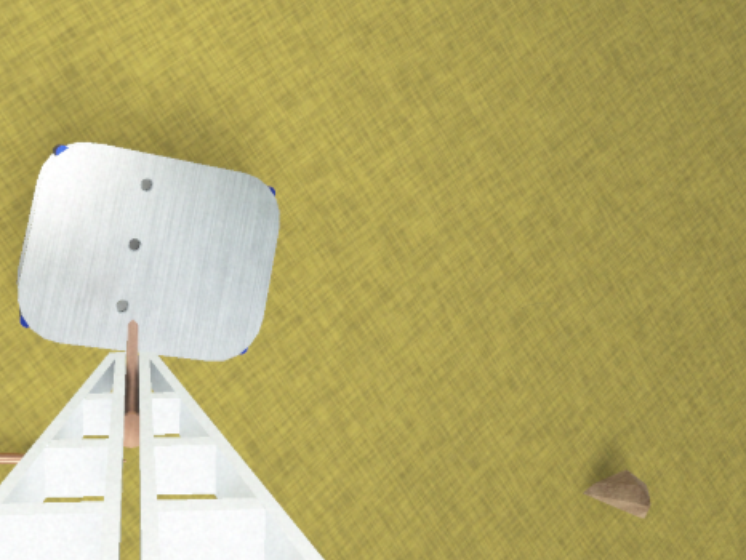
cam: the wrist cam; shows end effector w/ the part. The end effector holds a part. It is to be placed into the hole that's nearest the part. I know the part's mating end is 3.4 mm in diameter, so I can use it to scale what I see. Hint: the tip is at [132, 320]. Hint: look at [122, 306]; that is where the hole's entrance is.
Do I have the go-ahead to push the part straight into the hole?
No. Swing the part's back end 11.6 degrees right and 5.0 degrees up in the image, pivoting on its tip. Then push it straight in.
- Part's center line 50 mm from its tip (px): [131, 402]
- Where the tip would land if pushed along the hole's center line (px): [123, 306]
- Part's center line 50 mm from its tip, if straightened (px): [173, 382]
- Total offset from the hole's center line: 0.5 mm
